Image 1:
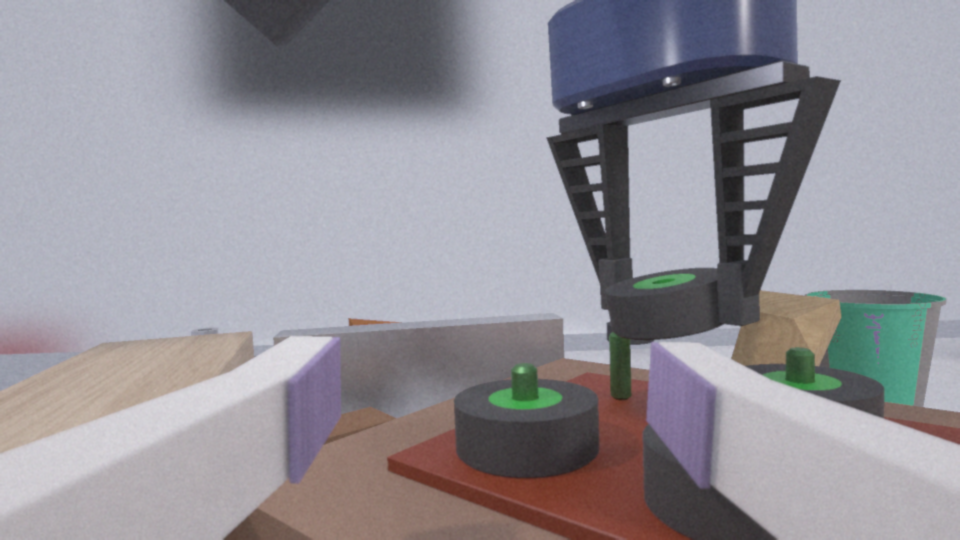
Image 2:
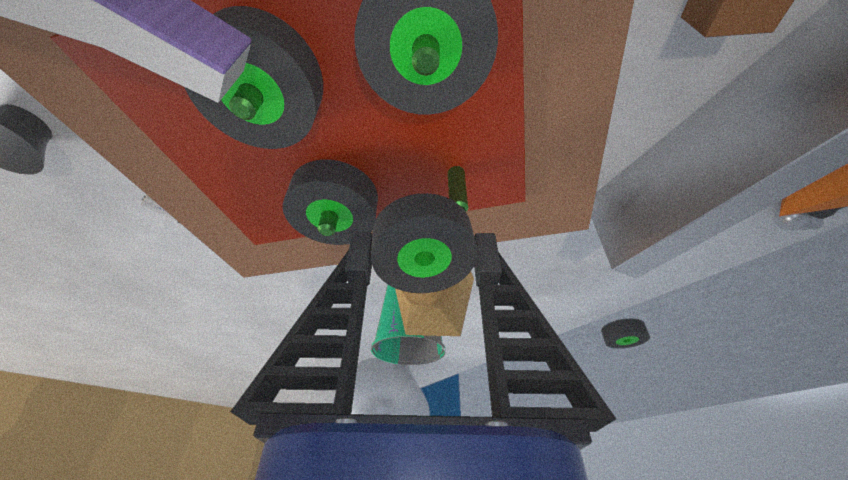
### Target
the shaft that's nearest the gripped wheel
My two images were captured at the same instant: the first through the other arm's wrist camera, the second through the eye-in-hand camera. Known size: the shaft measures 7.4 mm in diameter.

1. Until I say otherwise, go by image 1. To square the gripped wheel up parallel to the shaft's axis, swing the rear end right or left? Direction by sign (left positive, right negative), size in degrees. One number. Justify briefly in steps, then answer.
Leading end at (671, 323)
10 mm back along its center line: (666, 294)
If it were straight, that would be at (670, 293)
The difference has a component of 4.8 px left
At about 3.1 px/mm, that's 4.8 / 3.1 = 1.5 mm
Its rear end leans asin(1.5 / 10) = 9° that way, so its leading end points right
=> -9
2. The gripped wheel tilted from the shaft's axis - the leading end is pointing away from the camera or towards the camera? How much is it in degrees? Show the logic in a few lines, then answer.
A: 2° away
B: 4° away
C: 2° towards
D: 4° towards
If it were straight, the gripped wheel would be seen about 80° from end-on
It's seen about 76° from end-on
Its rear end leans 80 - 76 = 4° towards the camera, so its leading end points away from the camera
=> B
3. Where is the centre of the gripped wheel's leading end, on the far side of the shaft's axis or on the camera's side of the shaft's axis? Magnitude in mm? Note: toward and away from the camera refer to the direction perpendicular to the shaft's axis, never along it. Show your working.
Image 1: leading end at (671, 323), shaft at (619, 331)
Image 2: leading end at (422, 233), shaft at (459, 210)
Let g be the gap along the axis, d the offset away from image 1's camera, and s the offset to the right in image 1
s ≈ 17.3 mm
In image 1 it looks 3.1 mm out along the axis: 0.98 g + 0.18 d - 0.01 s = 3.1
In image 2 it looks -15.5 mm across the axis (right is positive): 0.51 d - 0.86 s = -15.5
Solving: g = 3.6 mm, d = -1.2 mm
=> Camera's side, 1.2 mm
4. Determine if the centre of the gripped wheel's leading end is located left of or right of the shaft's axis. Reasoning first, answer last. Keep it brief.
Leading end at (671, 323), shaft at (619, 331)
Gap along the axis ≈ 3.5 mm
Pushed straight on, it lands at (671, 333)
Its miss has a component of 52.0 px right
Scale that way ≈ 3.01 px/mm
Offset = 52.0 / 3.01 = 17.3 mm
=> Right
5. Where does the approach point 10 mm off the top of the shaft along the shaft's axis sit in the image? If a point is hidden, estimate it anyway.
(618, 303)
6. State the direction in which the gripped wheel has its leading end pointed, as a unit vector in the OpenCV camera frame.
[0.21, 0.97, 0.10]
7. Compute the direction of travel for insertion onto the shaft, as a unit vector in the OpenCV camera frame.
[0.04, 1.00, 0.07]
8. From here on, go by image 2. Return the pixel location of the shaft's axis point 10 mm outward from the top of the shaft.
(460, 229)
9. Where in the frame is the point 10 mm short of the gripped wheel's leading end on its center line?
(423, 250)
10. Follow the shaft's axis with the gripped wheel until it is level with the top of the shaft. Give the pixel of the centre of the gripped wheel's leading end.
(422, 227)
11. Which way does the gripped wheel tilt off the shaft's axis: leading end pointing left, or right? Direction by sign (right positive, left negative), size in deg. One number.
-5
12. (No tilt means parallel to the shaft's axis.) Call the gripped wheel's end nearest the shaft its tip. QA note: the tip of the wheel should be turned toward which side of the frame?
Right
